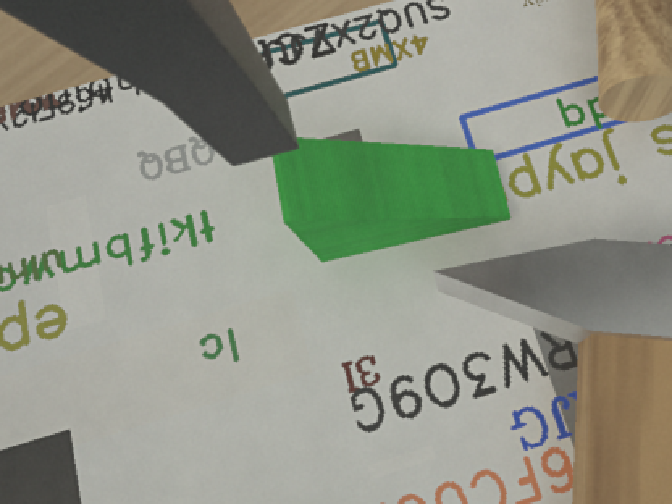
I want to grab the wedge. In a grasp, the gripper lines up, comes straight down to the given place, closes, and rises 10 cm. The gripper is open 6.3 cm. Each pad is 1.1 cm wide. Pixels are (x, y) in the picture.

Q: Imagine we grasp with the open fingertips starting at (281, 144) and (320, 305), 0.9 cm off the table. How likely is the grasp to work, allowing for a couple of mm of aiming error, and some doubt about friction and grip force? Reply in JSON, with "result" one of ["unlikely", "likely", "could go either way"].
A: {"result": "could go either way"}
